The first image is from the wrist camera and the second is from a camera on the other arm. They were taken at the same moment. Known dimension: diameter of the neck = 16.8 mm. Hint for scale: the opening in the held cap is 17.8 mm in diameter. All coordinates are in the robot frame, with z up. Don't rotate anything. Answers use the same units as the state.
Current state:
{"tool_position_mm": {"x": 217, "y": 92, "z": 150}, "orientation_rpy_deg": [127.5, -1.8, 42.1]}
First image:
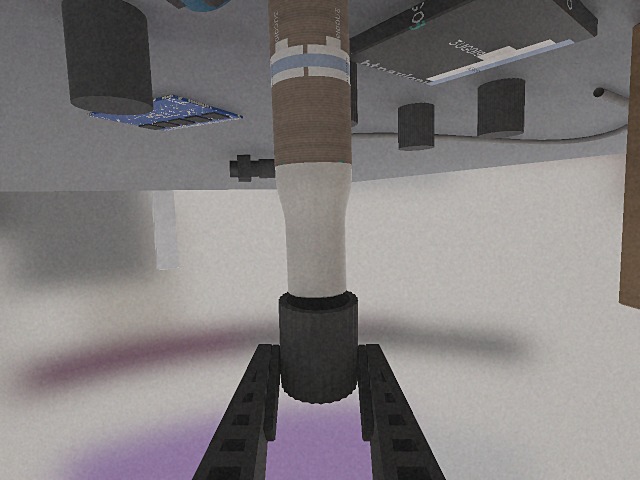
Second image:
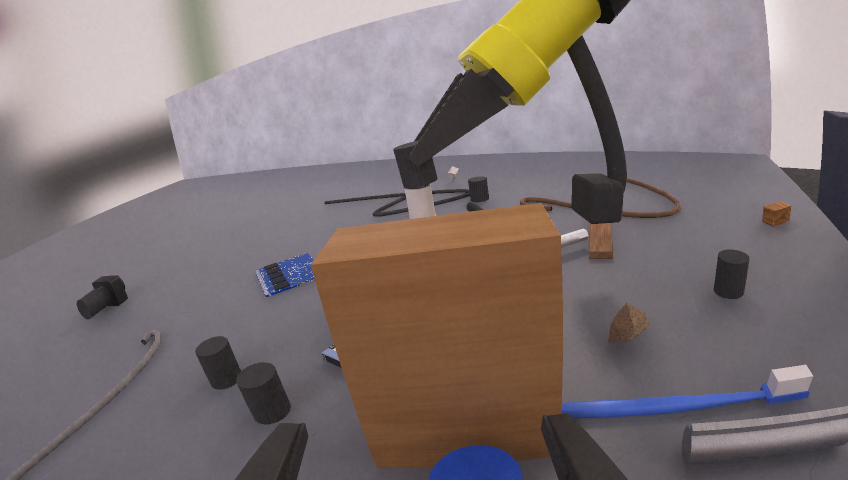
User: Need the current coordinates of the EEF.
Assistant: {"x": 217, "y": 92, "z": 150}
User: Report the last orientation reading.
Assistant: [127.5, -1.8, 42.1]
